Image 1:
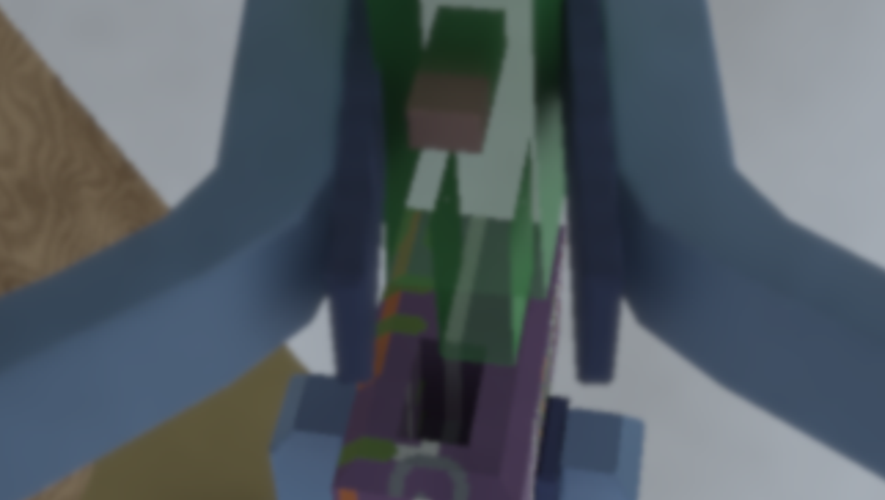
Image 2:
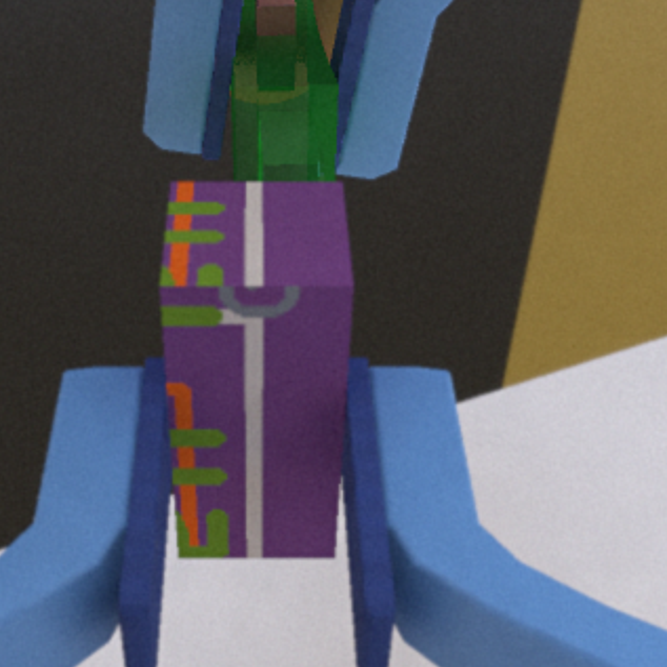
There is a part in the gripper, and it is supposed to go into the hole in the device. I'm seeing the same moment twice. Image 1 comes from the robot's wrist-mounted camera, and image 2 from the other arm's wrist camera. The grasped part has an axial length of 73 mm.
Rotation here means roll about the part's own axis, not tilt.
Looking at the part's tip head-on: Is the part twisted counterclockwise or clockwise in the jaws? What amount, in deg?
10 degrees counterclockwise

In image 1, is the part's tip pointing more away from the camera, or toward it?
away
